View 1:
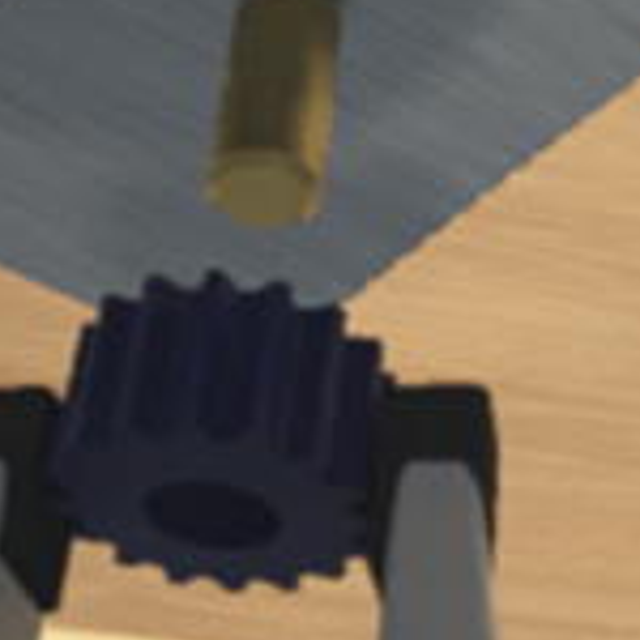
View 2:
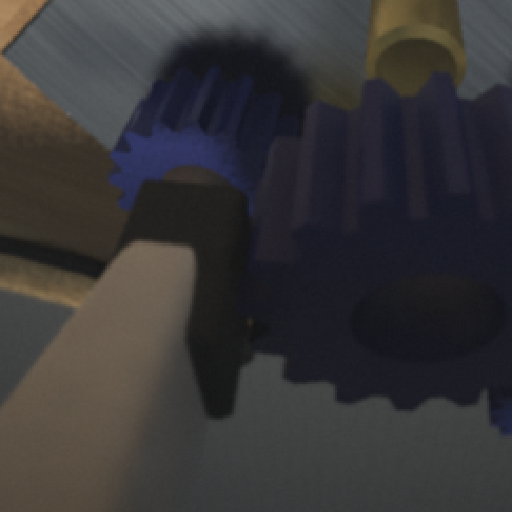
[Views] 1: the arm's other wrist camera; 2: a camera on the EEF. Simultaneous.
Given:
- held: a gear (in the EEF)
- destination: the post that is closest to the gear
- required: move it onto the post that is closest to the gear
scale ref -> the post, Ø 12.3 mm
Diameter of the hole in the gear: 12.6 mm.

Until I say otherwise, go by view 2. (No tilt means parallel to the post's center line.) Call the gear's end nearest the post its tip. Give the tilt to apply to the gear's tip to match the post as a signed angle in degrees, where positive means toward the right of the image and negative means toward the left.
+2°

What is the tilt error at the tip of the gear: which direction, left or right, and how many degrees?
Left, 2°

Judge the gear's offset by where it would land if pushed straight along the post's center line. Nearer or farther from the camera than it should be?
farther
